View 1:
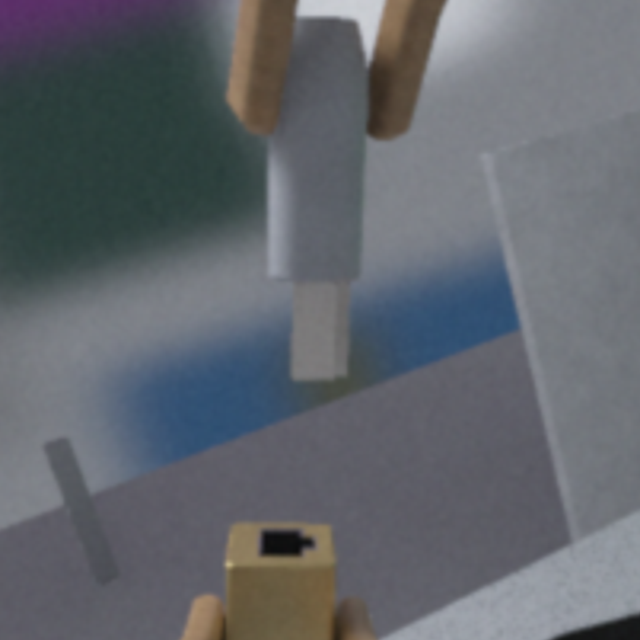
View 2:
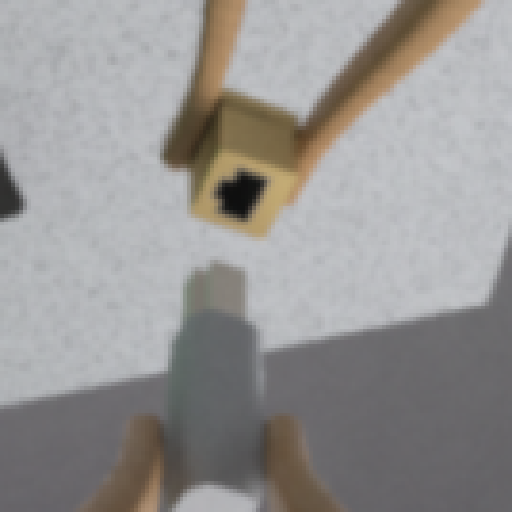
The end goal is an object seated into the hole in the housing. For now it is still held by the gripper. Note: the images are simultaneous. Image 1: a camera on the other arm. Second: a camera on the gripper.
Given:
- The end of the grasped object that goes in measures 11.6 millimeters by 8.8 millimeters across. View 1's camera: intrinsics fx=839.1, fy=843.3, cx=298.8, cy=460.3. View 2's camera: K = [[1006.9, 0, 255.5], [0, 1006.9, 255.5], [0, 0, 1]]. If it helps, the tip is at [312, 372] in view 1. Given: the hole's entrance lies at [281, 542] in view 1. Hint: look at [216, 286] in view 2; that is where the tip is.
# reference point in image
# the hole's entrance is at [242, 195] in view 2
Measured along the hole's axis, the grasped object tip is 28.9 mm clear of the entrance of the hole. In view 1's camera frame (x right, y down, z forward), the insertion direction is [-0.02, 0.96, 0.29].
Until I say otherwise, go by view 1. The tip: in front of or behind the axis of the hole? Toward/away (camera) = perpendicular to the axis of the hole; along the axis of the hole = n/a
behind

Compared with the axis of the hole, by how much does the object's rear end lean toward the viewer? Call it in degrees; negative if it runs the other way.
0
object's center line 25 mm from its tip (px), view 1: [316, 212]
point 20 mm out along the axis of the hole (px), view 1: [282, 428]
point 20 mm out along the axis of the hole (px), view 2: [244, 256]
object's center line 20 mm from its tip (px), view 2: [215, 362]
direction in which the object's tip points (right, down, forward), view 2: [-0.02, -0.63, 0.78]
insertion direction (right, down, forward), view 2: [-0.02, -0.63, 0.78]
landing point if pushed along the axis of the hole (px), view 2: [217, 195]
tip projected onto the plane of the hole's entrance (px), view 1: [309, 538]
